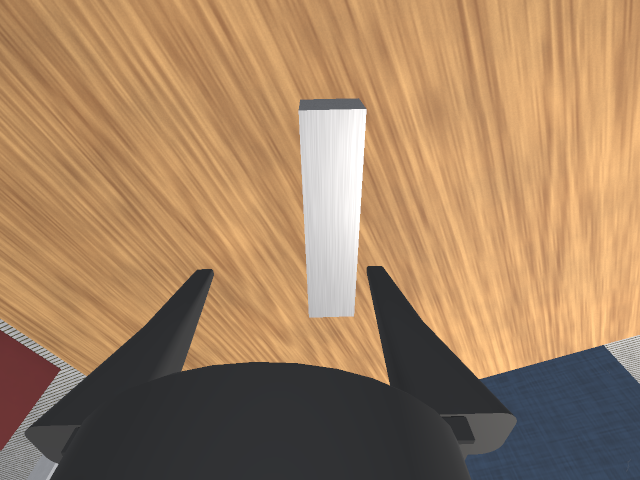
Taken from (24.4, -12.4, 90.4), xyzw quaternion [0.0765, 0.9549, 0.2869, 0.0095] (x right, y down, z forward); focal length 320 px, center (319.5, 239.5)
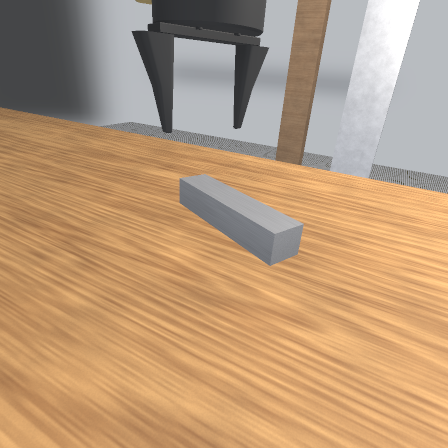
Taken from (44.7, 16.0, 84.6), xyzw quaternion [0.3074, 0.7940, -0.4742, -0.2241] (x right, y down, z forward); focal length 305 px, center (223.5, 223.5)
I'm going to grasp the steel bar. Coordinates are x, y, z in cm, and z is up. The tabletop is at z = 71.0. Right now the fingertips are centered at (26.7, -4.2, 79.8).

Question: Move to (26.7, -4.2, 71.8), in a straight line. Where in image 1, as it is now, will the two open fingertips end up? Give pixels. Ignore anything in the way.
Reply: (245, 191) and (347, 189)

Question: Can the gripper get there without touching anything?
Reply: No.

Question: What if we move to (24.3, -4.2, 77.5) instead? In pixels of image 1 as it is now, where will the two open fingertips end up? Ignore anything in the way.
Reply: (275, 233) and (409, 231)

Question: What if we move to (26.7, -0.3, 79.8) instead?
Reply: (240, 333) and (372, 330)

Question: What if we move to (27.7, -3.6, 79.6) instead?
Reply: (198, 282) and (344, 279)

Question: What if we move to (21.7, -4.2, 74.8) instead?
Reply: (327, 200) and (444, 198)

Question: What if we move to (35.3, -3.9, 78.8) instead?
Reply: (40, 288) and (179, 285)

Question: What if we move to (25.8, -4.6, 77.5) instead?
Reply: (240, 232) and (376, 230)

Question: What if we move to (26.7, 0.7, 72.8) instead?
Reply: (263, 261) and (356, 260)

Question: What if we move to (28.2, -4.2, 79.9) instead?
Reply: (177, 278) and (330, 275)
